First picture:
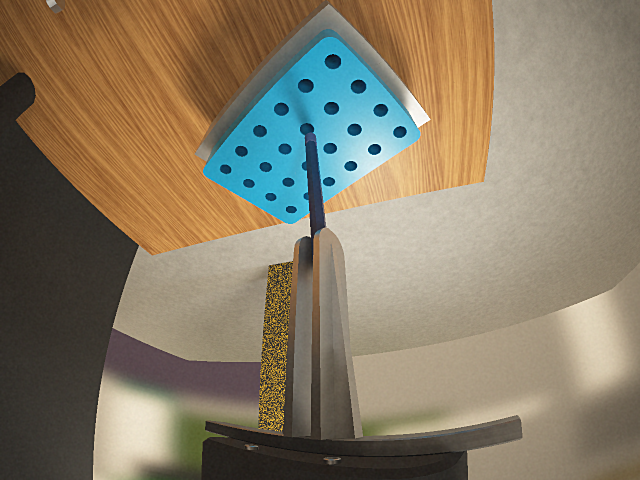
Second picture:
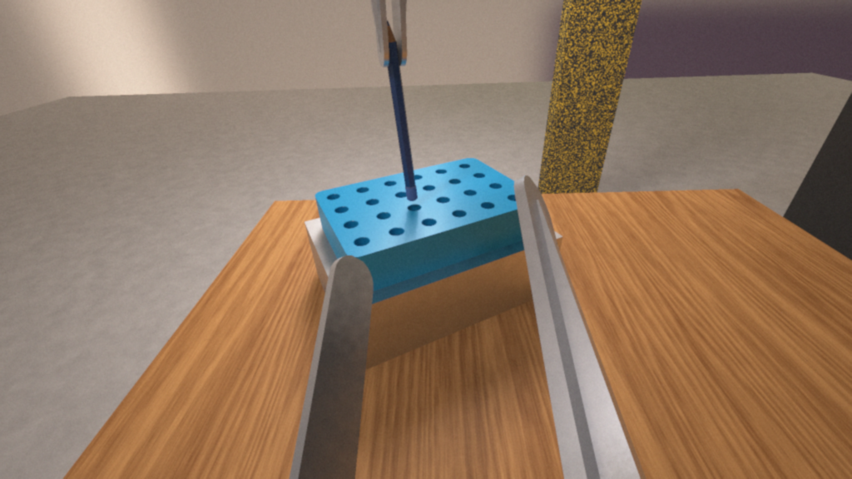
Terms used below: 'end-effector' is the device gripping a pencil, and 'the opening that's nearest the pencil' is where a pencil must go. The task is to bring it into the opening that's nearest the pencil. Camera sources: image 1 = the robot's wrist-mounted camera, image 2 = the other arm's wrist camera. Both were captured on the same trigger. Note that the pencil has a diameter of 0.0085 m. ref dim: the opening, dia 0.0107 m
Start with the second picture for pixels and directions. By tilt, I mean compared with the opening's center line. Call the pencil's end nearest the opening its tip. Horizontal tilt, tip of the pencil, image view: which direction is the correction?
Left
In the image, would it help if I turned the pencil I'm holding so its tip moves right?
No
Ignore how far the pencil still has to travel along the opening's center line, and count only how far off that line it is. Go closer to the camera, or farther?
Closer.
